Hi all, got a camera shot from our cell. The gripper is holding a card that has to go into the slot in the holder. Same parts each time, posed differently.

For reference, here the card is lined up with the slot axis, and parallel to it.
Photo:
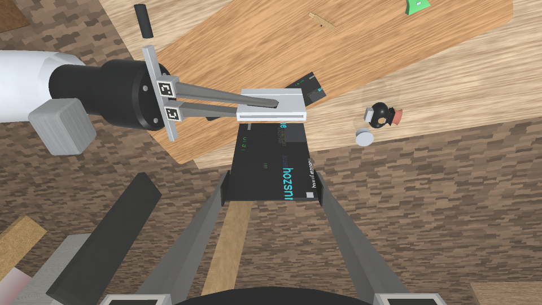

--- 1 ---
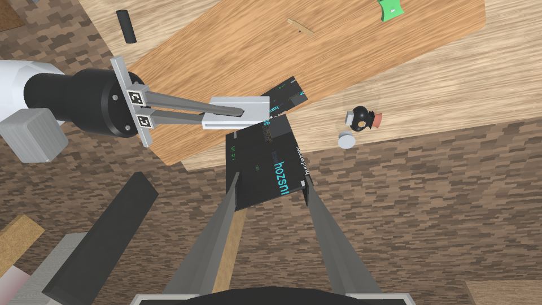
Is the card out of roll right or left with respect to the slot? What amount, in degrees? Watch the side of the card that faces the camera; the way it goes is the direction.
17.3 degrees left
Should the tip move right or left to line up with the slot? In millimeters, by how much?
16.9 mm left
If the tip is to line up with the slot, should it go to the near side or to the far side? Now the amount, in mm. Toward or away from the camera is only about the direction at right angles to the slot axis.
13.2 mm to the far side
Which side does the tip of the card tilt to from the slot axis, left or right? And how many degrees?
7.9 degrees left
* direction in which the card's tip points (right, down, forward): [-0.14, -0.60, 0.79]
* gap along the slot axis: 14.4 mm

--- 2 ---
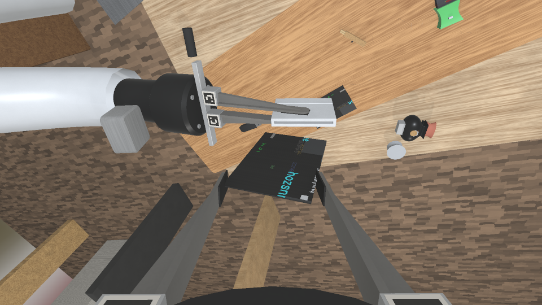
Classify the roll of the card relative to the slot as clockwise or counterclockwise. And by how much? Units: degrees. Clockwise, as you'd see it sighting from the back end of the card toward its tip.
2.7 degrees clockwise
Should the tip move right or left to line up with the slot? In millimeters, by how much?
6.8 mm right
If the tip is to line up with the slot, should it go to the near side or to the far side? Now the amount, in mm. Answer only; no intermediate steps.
1.3 mm to the far side
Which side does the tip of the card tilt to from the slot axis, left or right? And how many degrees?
10.4 degrees right
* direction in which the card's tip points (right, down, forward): [0.29, -0.44, 0.85]
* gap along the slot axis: 28.4 mm
